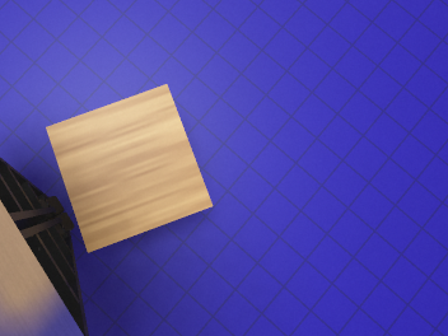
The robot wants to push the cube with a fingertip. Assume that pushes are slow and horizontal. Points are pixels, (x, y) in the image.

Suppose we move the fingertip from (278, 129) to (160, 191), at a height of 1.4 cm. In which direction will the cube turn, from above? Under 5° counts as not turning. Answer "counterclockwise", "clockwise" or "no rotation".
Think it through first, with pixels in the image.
In the image, it goes mostly left.
The center of mass is at (130, 167).
The push's line passes below the center of mass.
Pushing left, below the center of mass, turns it clockwise.
Answer: clockwise
